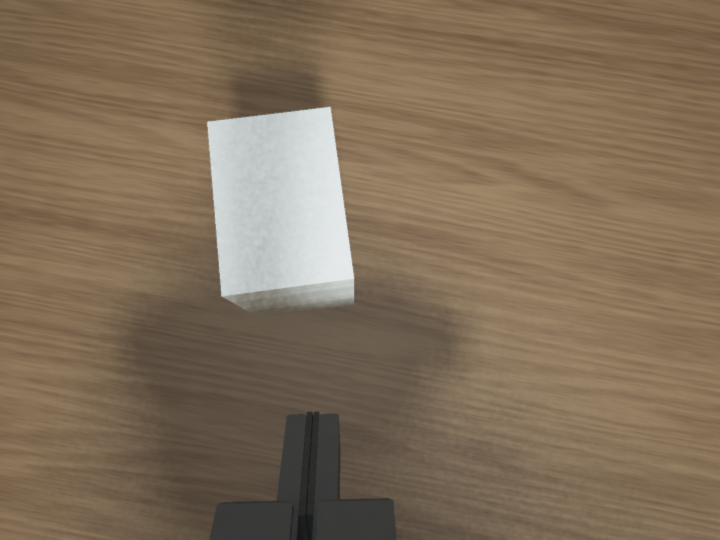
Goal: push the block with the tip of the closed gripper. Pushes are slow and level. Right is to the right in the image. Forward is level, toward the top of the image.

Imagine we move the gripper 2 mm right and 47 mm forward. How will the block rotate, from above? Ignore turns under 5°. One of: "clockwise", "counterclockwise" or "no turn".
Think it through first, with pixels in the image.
The push goes from (314, 428) to (324, 242).
In the image, it goes mostly up.
The center of mass is at (290, 225). Projected to the push's height, it's at (281, 205).
The push's line passes right of the center of mass.
Pushing up, right of the center of mass, turns it counterclockwise.
Answer: counterclockwise

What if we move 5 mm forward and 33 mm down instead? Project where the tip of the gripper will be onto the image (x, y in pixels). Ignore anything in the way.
(323, 401)

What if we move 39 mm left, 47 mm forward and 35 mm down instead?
(208, 267)

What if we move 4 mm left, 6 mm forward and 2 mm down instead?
(298, 401)
